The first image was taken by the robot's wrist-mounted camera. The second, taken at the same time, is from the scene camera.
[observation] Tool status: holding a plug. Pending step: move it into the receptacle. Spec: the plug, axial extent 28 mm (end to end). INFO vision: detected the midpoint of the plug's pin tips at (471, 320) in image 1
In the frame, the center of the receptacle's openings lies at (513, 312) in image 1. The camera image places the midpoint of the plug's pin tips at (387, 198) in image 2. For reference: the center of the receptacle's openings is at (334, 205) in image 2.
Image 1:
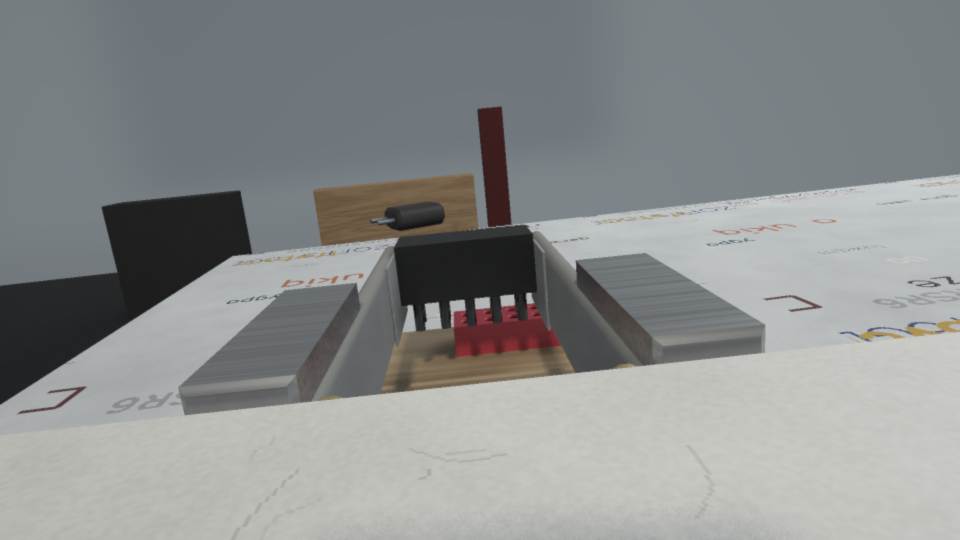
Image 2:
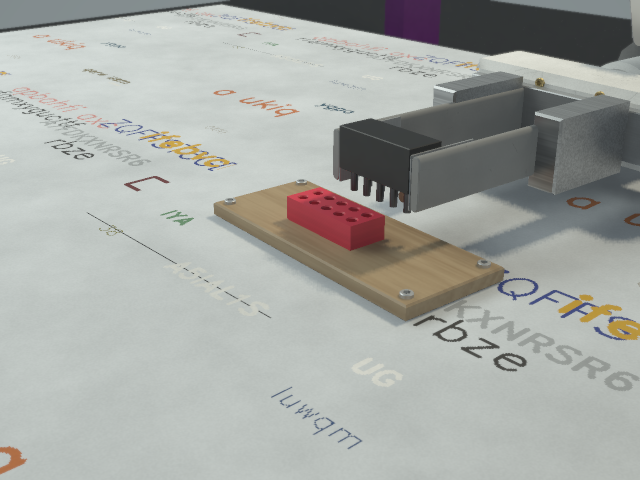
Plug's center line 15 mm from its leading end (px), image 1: (467, 275)
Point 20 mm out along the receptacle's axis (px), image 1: (508, 256)
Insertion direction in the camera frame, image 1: [0.09, 0.97, 0.23]
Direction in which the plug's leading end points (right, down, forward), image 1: [0.09, 0.97, 0.23]
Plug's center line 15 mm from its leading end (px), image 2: (388, 163)
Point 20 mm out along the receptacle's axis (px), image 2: (334, 159)
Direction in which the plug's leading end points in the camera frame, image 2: [0.00, 0.91, 0.40]
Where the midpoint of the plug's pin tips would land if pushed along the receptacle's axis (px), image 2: (386, 207)
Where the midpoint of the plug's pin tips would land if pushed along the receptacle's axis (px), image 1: (472, 332)
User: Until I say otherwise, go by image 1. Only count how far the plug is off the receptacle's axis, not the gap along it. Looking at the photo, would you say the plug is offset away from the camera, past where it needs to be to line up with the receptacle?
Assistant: No
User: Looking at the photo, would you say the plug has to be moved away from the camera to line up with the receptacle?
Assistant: Yes
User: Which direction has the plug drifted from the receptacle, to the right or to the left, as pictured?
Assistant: It has drifted to the left.
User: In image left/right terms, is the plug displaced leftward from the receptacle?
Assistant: Yes
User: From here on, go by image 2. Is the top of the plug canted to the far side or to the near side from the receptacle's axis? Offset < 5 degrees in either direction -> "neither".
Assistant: neither
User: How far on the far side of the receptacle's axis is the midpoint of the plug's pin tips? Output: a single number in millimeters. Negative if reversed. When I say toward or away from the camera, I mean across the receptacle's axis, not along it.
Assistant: -1
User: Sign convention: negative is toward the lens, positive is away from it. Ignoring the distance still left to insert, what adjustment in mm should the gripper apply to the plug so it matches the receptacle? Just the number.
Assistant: 1
